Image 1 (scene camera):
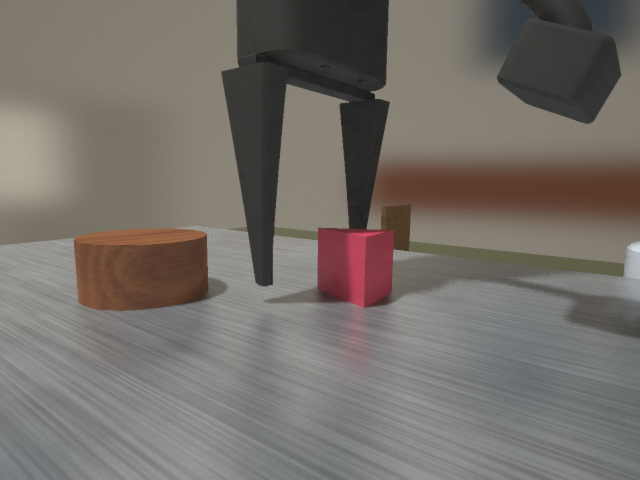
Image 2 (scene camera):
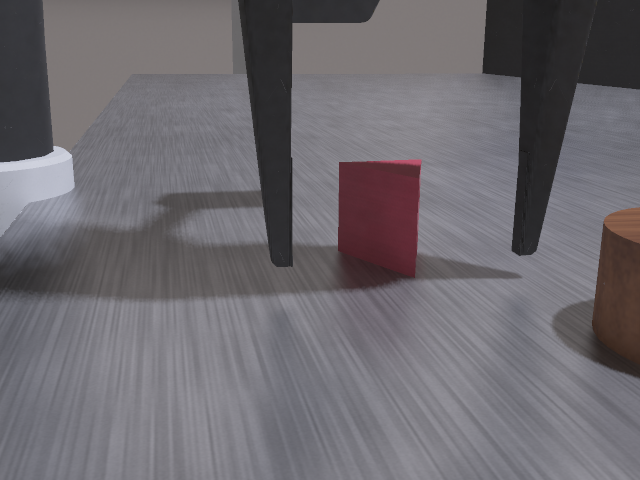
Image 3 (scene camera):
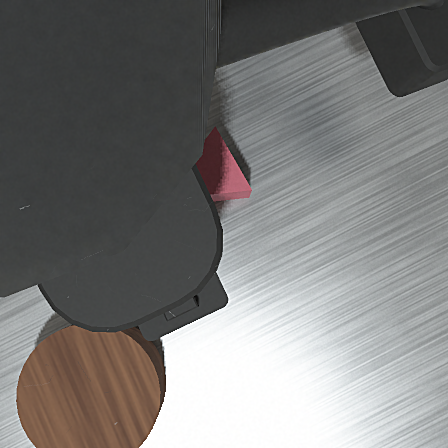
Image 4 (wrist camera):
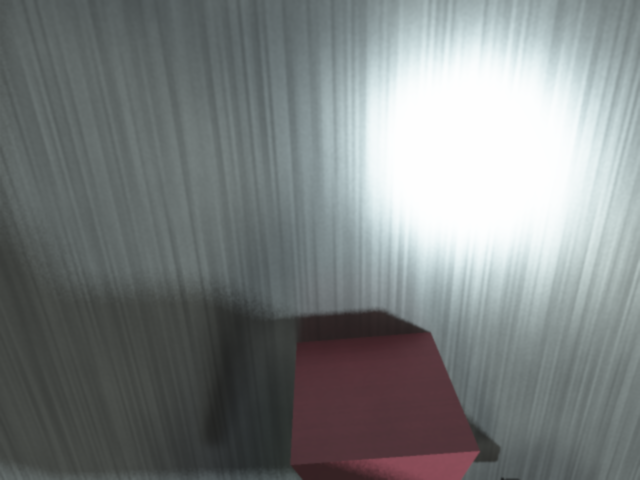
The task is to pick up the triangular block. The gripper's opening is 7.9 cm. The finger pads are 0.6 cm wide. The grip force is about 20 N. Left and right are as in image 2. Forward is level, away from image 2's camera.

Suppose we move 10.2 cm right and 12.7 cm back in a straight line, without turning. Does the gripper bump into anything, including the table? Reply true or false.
true
